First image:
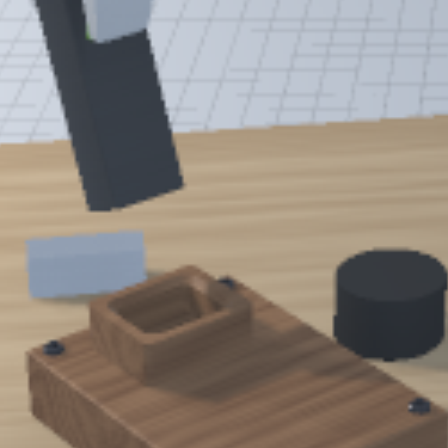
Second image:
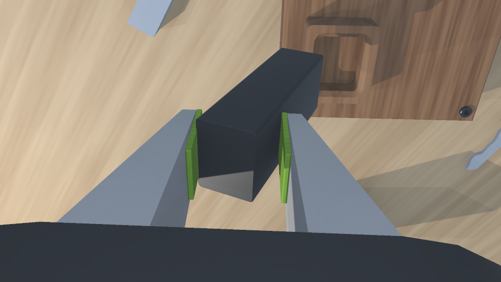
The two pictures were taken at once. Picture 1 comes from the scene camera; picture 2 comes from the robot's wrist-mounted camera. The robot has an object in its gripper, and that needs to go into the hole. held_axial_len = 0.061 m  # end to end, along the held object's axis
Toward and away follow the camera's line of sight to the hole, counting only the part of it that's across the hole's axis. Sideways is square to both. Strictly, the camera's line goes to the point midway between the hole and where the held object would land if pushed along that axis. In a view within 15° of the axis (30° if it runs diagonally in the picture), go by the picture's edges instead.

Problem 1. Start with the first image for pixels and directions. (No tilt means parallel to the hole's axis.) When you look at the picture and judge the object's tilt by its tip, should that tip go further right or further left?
The tip should go further left.
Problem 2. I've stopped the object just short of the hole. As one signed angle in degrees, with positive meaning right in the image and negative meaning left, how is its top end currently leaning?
-12°
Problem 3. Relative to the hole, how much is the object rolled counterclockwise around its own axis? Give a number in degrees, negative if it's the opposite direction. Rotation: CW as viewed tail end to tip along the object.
-1
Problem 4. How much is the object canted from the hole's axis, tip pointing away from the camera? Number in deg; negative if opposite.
-19
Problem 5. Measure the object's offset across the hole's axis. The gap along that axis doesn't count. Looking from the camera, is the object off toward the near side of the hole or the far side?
Far side
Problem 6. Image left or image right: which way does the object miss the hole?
Image left
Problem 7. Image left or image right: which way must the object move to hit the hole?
Image right
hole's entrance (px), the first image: (170, 303)
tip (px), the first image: (136, 199)
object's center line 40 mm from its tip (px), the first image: (98, 43)
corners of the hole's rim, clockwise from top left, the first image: (111, 304), (186, 276), (228, 302), (152, 332)
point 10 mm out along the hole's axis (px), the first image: (168, 268)
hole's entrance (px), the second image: (339, 66)
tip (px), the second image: (298, 78)
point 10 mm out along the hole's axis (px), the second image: (343, 75)
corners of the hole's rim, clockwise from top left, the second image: (319, 37), (367, 38), (358, 93), (313, 92)
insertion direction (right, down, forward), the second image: [0.02, -0.52, 0.85]
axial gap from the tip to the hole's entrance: 21 mm
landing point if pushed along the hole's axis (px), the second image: (294, 58)
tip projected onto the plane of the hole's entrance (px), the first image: (140, 273)
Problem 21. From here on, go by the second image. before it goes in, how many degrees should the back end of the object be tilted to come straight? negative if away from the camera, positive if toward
-9°
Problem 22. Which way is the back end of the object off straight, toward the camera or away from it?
Toward the camera, by 9°.
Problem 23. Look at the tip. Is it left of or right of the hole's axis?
left
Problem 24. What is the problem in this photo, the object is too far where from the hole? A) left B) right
A
